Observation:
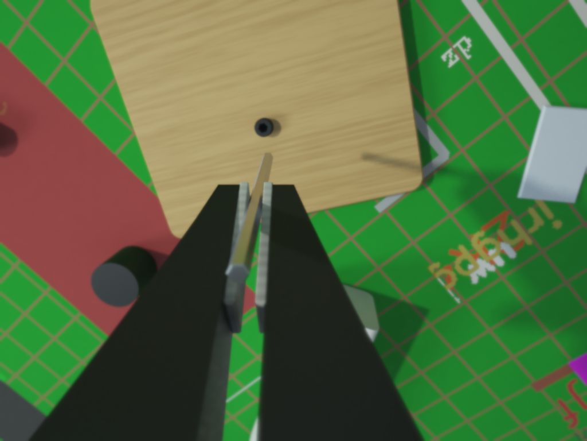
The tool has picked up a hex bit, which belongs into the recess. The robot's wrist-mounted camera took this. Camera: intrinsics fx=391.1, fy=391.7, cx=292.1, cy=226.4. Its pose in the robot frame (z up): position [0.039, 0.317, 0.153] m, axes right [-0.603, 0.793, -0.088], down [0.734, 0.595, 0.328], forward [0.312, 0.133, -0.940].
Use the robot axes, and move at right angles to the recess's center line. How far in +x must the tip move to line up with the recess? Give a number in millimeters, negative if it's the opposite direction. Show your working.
Move right ≈ -6.2 mm, along [-0.61, 0.80, 0.00]
Move down in the image ≈ -5.5 mm, along [0.80, 0.61, 0.00]
x: -6.2 × -0.61 + -5.5 × 0.8 = -0.6 mm
Answer: -0.6

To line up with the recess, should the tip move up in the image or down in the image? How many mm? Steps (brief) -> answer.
Tip at (267, 157), recess at (263, 127)
Gap along the axis ≈ 30.4 mm
Pushed straight in, it lands at (280, 143)
Its miss has a component of 15.6 px down in the image
Scale that way ≈ 2.83 px/mm
Offset = 15.6 / 2.83 = 5.5 mm
Answer: up, 5.5 mm

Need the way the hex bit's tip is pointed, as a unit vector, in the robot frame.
[0.00, -0.11, -0.99]

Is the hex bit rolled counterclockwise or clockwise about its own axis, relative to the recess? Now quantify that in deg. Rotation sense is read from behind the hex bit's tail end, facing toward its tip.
Can't tell exactly from this view: probably between 37° clockwise and 10° clockwise. A closer look or another angle would help.

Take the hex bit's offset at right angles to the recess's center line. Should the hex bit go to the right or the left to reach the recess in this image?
The left

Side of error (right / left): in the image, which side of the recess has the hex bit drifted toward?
Right

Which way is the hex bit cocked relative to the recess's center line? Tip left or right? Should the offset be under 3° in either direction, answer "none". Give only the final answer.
left

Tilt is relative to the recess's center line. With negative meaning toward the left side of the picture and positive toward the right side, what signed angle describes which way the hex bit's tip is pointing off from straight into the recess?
-5°

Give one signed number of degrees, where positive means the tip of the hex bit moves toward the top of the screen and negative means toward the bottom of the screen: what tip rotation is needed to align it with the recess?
-4

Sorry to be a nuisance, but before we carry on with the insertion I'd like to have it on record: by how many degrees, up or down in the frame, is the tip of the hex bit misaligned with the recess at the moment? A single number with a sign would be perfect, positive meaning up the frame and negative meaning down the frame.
+4°

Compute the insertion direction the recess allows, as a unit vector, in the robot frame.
[0.00, 0.00, -1.00]
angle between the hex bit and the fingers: 25°
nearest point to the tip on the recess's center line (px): (246, 137)
